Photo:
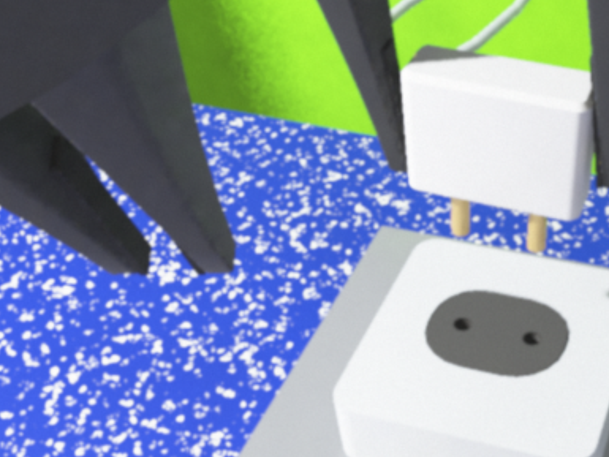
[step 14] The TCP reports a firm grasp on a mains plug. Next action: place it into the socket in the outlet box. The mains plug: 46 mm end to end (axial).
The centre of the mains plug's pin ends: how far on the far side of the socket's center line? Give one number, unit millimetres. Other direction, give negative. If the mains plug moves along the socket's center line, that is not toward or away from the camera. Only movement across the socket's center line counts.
2.1

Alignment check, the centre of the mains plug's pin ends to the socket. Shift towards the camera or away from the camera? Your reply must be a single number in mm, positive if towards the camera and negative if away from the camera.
2.1

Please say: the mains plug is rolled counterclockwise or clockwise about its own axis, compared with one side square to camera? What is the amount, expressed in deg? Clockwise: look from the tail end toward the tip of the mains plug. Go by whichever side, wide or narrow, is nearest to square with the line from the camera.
clockwise, 16.4°

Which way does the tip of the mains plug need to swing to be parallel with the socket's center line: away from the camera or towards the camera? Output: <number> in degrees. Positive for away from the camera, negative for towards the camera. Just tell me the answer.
-3.3

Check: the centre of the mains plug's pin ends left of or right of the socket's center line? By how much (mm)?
right, 0.6 mm
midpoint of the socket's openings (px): (497, 331)
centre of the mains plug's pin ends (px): (498, 239)
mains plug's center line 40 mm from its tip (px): (500, 96)
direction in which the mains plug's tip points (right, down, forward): [0.00, 0.64, 0.77]
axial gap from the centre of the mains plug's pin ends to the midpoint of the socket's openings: 28.7 mm
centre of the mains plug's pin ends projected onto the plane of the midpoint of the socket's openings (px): (499, 325)
